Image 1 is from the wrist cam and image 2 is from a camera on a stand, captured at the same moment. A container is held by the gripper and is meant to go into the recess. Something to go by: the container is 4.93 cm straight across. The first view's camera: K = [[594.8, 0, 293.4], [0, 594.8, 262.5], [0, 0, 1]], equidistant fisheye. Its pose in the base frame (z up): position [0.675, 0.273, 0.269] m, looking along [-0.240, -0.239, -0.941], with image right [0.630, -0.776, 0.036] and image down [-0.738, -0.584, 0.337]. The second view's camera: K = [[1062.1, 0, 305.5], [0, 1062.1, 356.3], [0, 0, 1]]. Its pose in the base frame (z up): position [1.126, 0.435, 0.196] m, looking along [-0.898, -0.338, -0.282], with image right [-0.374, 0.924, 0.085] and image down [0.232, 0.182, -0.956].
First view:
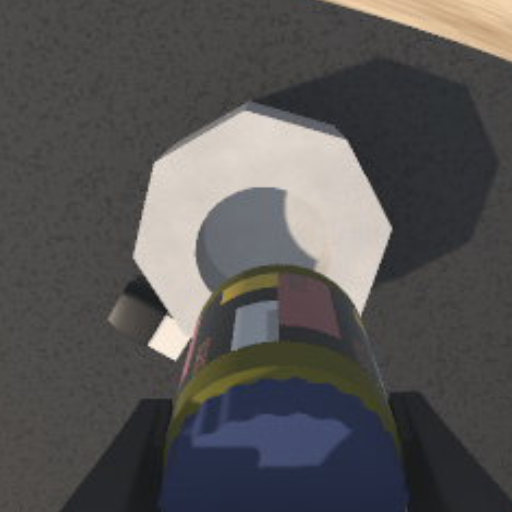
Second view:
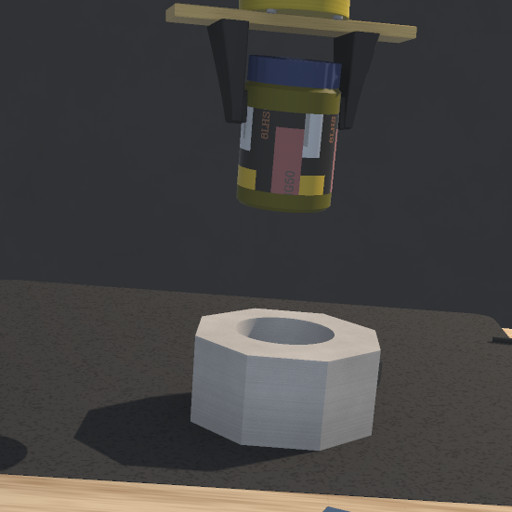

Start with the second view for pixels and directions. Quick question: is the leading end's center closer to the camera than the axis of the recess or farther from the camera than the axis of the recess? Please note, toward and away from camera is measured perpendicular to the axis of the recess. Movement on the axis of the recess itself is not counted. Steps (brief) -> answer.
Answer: The second view: leading end at (282,204), recess at (284,330)
The first view: leading end at (279,341), recess at (263,254)
Let g be the gap along the axis, d the offset away from the second view's camera, and s the offset to the right in the second view
s ≈ -6.2 mm
In the second view it looks 65.4 mm out along the axis: 0.97 g + 0.26 d = 65.4
In the first view it looks 25.4 mm out along the axis: 0.32 g + 0.92 d - 0.23 s = 25.4
Solving: g = 66.7 mm, d = 2.9 mm
Final answer: farther
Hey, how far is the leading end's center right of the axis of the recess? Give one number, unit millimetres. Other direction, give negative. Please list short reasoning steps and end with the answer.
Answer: Leading end at (282,204), recess at (284,330)
Gap along the axis ≈ 67.1 mm
Pushed straight in, it lands at (273,328)
Its miss has a component of 11.6 px left
Scale that way ≈ 1.85 px/mm
Offset = 11.6 / 1.85 = 6.3 mm
Final answer: -6.3
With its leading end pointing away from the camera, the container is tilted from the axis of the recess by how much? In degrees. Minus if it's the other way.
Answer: 1
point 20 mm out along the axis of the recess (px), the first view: (262,271)
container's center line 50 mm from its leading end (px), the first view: (282,442)
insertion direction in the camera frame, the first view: [-0.04, -0.34, 0.94]
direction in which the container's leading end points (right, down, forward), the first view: [-0.03, -0.32, 0.95]
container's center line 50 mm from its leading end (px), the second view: (291,107)
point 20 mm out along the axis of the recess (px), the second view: (287,294)
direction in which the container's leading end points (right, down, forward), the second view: [-0.09, 0.95, 0.29]
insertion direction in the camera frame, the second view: [-0.08, 0.96, 0.28]
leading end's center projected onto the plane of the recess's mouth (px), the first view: (277,263)
